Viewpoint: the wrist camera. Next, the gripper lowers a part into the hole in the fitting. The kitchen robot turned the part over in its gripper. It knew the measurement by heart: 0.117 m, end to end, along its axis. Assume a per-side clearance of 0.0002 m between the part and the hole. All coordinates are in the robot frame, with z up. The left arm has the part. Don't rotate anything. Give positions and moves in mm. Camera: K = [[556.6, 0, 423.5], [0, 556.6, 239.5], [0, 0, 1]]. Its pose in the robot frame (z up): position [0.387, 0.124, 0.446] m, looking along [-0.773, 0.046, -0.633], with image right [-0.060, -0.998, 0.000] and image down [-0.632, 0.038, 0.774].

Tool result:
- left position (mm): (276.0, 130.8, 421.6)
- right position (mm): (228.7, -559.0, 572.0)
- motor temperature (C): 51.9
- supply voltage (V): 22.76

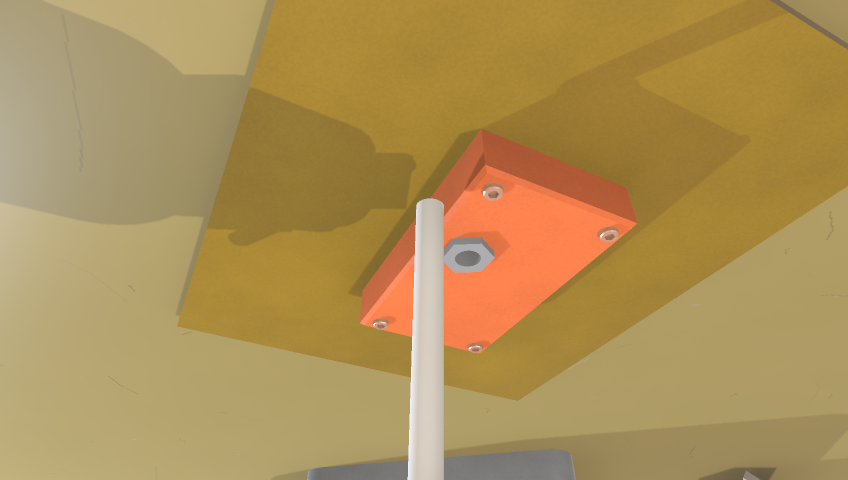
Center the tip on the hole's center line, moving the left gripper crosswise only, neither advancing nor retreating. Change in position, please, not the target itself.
(-22.6, -9.3, 0.0)
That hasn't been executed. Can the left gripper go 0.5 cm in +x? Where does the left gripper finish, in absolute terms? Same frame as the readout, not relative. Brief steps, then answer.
Now at (276.0, 130.8, 421.6)
Move by (5.0, 0.0, 0.0)
x: 276.0 + 5.0 = 281.0
y: 130.8 + 0.0 = 130.8
z: 421.6 + 0.0 = 421.6
Answer: (281.0, 130.8, 421.6)
